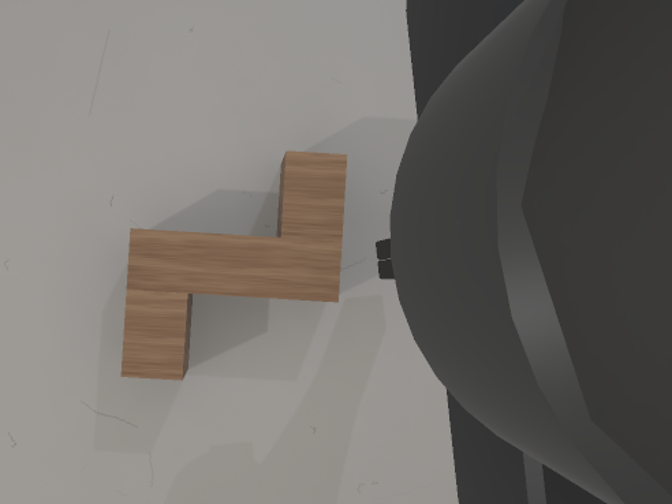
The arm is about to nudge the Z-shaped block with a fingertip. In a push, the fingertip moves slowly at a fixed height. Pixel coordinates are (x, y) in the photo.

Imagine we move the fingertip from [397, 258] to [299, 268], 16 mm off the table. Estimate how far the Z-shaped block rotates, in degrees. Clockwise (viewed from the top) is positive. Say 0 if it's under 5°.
0
